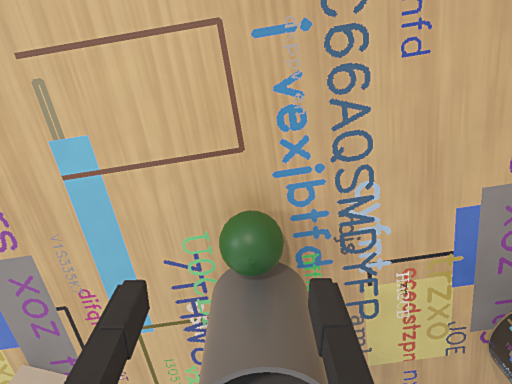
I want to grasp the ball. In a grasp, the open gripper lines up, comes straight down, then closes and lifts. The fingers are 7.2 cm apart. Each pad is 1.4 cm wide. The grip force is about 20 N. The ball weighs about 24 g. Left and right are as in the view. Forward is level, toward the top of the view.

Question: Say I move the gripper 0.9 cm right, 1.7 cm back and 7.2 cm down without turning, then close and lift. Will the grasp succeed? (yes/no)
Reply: yes

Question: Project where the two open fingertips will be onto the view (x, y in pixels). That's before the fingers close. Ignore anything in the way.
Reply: (194, 244) and (304, 243)

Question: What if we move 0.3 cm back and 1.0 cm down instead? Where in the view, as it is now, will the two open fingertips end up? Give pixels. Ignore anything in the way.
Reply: (154, 285) and (304, 284)

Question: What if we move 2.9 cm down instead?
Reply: (162, 258) and (300, 257)
